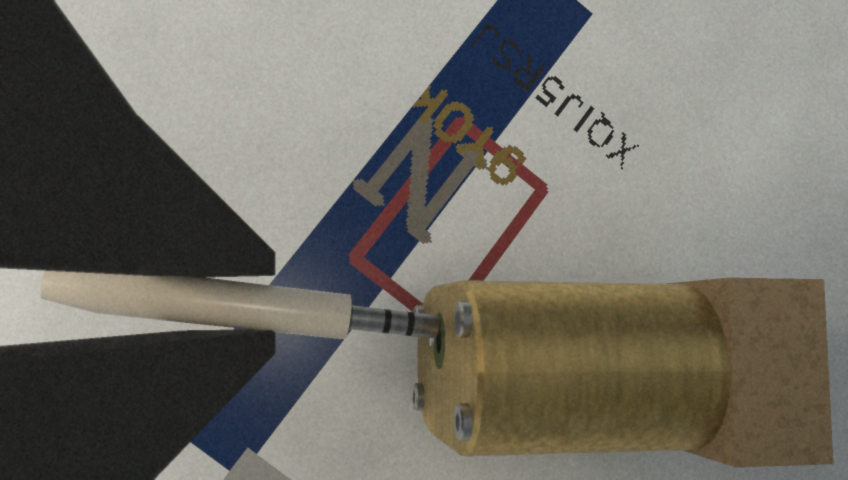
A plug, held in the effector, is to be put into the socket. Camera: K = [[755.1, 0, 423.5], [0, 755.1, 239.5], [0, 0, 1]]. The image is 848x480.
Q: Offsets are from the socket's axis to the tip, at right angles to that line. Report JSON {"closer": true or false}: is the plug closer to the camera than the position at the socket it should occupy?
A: {"closer": true}
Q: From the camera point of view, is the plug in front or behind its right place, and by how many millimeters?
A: In front, 4 mm
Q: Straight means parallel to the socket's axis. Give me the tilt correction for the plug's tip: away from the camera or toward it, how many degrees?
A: Toward the camera, 4°
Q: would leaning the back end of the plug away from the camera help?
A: yes
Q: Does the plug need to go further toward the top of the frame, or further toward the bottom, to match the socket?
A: Further toward the bottom
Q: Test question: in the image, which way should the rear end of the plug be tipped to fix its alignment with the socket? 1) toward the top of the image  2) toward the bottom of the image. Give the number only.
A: 2
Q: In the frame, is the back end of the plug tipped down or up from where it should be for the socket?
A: up
